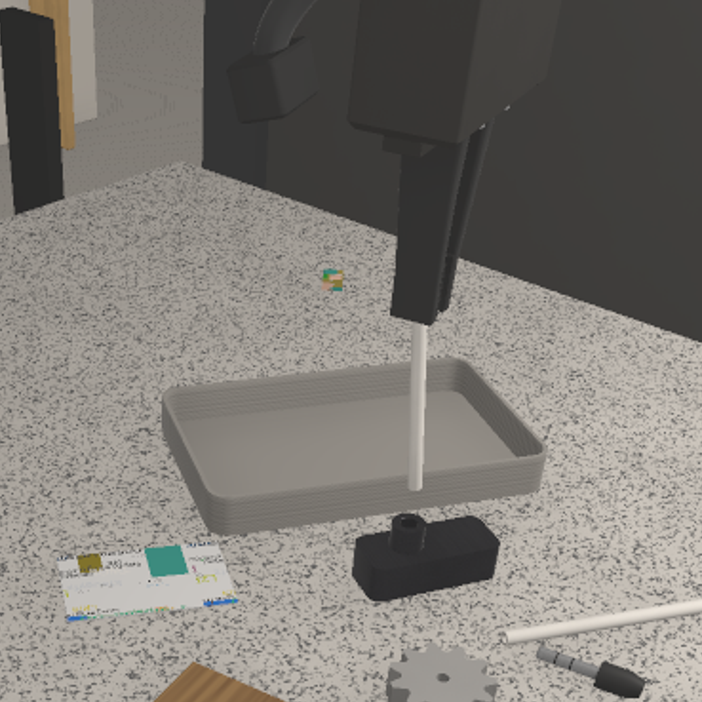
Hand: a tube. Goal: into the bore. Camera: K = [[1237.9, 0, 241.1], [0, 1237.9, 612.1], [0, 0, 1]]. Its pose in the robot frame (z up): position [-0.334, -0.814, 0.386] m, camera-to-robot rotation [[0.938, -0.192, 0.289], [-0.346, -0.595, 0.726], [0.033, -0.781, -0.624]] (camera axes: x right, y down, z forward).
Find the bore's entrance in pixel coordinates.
x=409, y=522

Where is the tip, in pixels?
x=414, y=486

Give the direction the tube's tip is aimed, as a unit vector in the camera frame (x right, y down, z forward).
[0.07, 0.72, 0.69]

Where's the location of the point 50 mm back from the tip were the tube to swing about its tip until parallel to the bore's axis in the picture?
x=426, y=402

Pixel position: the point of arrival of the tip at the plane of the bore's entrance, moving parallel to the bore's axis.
x=414, y=487

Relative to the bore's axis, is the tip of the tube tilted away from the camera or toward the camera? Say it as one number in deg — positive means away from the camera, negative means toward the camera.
6

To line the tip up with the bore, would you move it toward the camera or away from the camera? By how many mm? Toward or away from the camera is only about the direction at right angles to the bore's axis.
toward, 33.2 mm

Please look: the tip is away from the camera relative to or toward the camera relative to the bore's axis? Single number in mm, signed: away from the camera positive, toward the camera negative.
33.2

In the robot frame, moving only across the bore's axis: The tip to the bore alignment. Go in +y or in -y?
-y

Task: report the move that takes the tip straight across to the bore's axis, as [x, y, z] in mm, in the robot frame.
[-17.4, -28.3, 0.0]

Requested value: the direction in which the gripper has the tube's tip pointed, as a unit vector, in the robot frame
[0.13, 0.04, -0.99]

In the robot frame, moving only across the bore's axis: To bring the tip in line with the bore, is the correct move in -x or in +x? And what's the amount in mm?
-x, 17.4 mm

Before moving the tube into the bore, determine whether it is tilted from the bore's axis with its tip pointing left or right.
right

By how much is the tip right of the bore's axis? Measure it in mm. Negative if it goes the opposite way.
0.4
